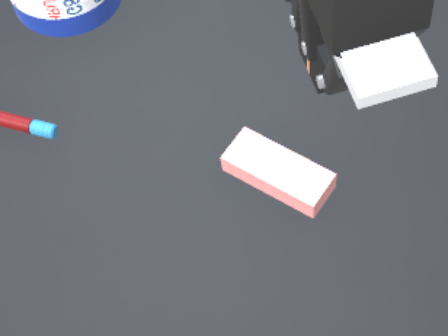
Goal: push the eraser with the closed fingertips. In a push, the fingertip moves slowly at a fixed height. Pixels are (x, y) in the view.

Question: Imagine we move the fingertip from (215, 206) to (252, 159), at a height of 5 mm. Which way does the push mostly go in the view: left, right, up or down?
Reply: up

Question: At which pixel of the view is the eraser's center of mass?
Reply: (278, 171)

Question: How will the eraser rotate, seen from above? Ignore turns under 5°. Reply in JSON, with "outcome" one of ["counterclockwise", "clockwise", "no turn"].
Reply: {"outcome": "clockwise"}
